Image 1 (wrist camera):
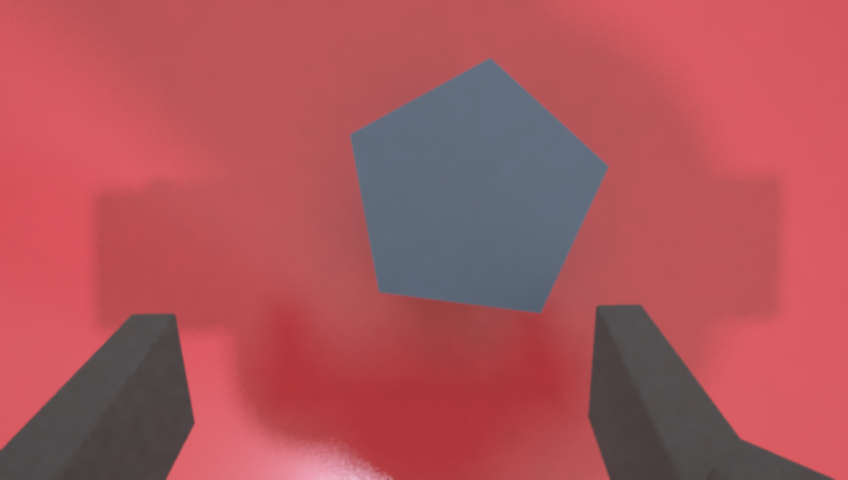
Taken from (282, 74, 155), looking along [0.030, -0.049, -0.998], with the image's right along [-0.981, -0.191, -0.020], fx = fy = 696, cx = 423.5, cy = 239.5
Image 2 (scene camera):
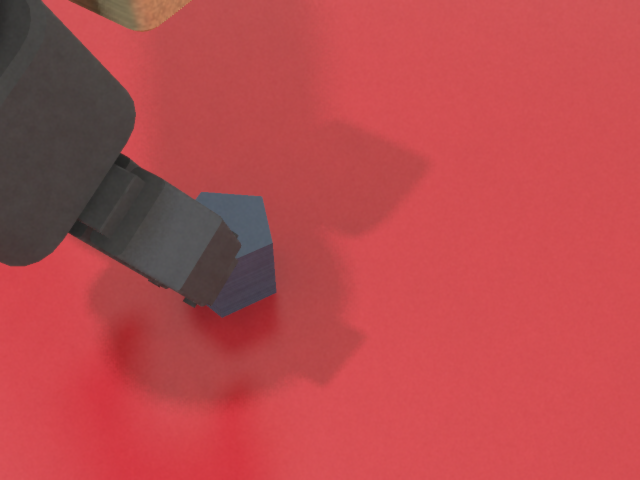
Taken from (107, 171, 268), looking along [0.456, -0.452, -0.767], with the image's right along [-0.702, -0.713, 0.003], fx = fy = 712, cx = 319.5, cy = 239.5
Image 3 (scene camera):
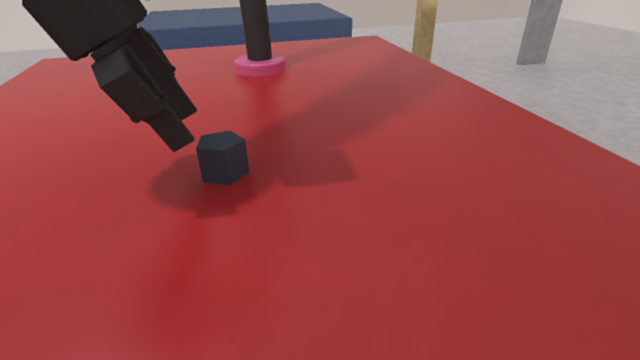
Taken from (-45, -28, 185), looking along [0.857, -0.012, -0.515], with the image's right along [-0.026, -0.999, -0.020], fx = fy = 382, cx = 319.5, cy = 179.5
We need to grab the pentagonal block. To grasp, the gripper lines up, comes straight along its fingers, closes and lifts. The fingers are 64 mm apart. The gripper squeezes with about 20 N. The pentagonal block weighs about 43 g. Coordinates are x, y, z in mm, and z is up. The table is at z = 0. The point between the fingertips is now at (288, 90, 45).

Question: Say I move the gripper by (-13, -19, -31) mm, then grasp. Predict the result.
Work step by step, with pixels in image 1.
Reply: Open fingertips: (319, 270) and (636, 263)
Their height above the table: 14 mm
Way in: clear.
The fingers overlap it by 23 mm from their tips.
Width at the pads: 37 mm
Once gripped, the pads press on it about 20° from head-on.
Weight: about 43 g
Center of mass: (468, 203)
The pads can hold that.
Answer: It's held firmly, and lifts cleanly.

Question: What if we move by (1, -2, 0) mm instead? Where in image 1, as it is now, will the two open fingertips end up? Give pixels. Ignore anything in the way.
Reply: (181, 354) and (586, 347)

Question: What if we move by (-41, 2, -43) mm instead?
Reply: (438, 388) and (733, 383)

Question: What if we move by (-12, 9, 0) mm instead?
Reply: (250, 442) and (660, 436)
